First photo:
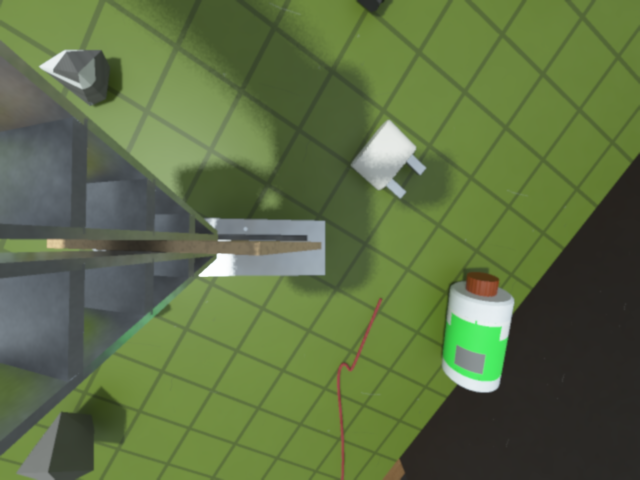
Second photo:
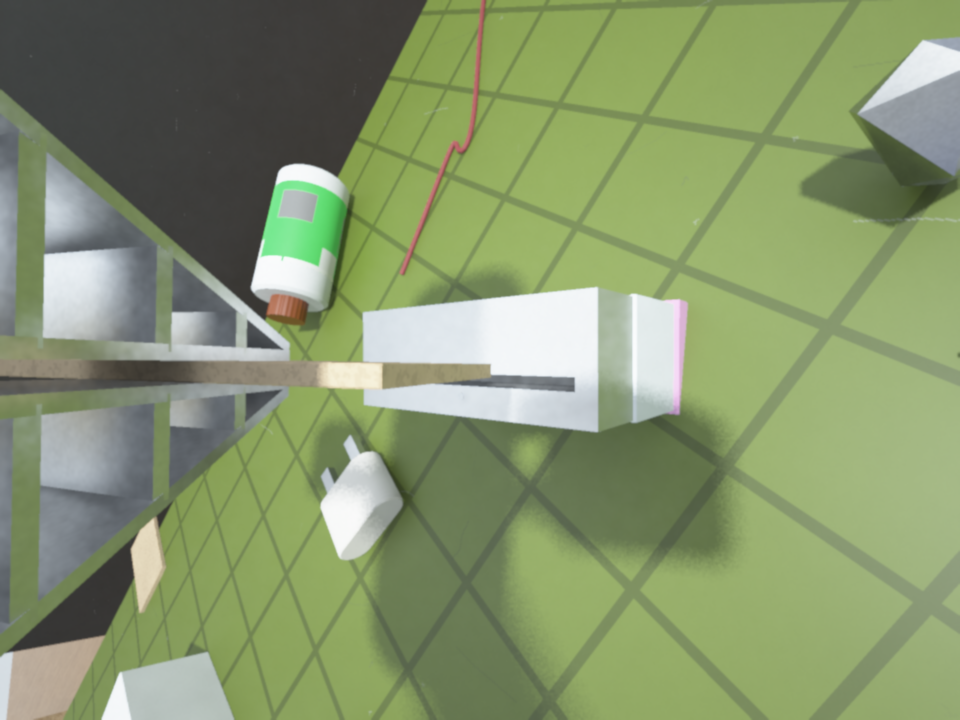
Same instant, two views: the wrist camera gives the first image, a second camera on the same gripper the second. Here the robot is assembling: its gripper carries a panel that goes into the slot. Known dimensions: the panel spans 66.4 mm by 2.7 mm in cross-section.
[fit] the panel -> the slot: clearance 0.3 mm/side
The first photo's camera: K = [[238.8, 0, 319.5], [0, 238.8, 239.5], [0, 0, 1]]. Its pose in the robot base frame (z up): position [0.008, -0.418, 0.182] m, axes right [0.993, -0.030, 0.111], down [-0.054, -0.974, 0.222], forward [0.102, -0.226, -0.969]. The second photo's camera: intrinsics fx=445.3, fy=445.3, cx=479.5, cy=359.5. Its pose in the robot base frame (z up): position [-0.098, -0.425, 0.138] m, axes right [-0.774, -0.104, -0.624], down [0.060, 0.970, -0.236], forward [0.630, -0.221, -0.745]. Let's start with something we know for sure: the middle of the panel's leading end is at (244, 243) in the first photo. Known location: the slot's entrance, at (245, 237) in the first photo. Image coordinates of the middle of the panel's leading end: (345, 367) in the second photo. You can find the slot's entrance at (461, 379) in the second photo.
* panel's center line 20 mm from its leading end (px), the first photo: (208, 244)
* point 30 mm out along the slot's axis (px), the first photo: (231, 234)
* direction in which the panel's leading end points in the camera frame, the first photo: [0.29, 0.01, 0.96]
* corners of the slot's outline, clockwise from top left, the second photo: (382, 370), (574, 376), (574, 392), (382, 381)
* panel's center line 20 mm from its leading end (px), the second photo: (280, 368)
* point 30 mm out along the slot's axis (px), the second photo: (366, 386)
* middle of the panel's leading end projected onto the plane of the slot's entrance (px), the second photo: (446, 364)
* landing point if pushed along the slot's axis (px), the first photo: (255, 244)
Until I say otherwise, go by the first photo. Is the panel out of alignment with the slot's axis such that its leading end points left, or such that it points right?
right
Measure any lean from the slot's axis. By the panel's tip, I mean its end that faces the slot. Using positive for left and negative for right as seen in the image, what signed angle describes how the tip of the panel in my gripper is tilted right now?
-23°
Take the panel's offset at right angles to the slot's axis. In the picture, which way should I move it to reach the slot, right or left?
left
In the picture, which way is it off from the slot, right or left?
right
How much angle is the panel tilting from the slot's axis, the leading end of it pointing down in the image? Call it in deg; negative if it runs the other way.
-1
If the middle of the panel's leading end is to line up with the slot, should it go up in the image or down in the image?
up
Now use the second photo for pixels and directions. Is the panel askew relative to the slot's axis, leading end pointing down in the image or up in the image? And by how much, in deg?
0 deg
